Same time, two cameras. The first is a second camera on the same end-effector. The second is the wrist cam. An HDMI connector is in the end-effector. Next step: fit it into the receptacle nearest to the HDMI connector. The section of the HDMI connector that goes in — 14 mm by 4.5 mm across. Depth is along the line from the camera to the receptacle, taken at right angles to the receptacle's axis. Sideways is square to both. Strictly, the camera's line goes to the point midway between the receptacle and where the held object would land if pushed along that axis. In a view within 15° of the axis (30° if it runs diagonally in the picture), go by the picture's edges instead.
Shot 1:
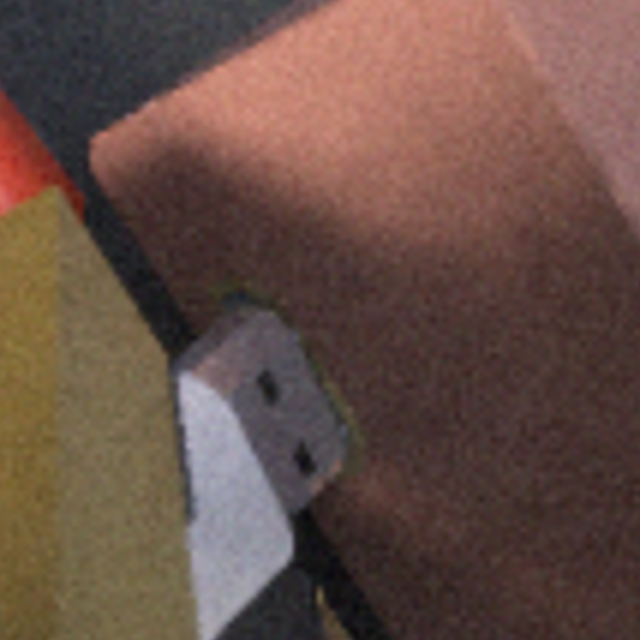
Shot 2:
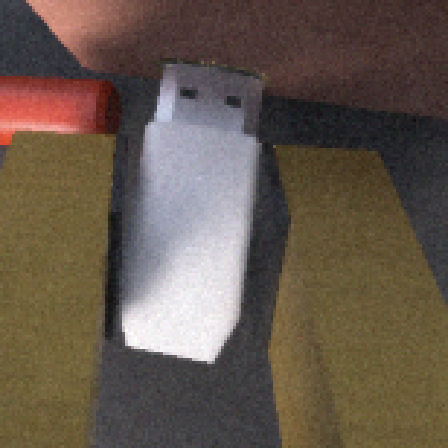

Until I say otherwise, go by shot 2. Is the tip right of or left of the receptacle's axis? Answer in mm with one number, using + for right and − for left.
1
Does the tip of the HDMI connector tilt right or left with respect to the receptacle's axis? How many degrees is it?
3° left
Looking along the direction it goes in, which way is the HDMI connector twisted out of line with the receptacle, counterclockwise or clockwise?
It's twisted 15° clockwise out of line.
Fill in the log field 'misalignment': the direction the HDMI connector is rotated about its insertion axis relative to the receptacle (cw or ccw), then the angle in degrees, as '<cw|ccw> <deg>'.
cw 15
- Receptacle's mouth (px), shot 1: (292, 376)
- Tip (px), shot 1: (300, 387)
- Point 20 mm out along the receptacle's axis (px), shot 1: (100, 539)
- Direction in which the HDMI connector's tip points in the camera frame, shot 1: [0.70, -0.55, 0.45]
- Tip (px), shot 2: (213, 73)
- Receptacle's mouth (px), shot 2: (210, 71)
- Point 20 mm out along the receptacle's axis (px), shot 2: (181, 208)
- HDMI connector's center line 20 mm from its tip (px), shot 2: (191, 213)
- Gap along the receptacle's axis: 0 mm
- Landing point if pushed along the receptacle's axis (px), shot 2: (214, 70)
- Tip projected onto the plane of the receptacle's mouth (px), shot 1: (304, 383)
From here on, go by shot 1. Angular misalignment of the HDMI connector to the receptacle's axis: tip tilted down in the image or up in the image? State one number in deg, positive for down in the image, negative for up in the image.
-2
